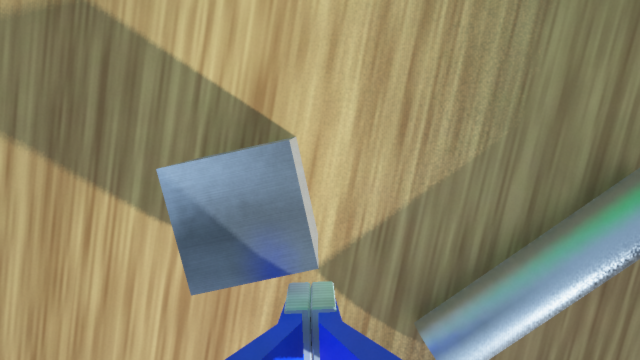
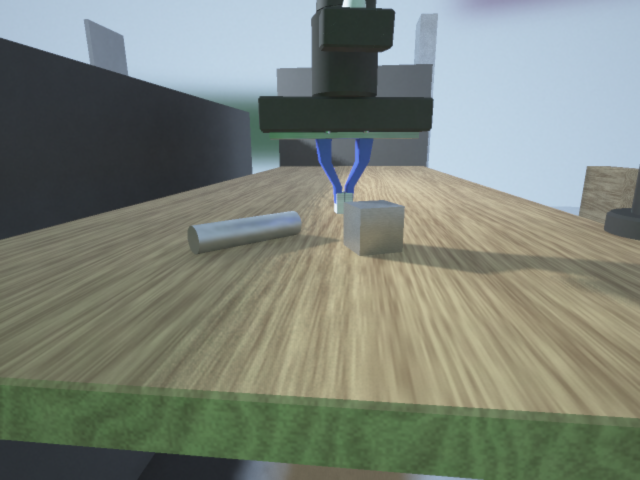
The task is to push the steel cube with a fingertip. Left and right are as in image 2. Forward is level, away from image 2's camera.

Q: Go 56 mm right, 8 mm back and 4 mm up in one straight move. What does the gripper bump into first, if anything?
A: The steel cube
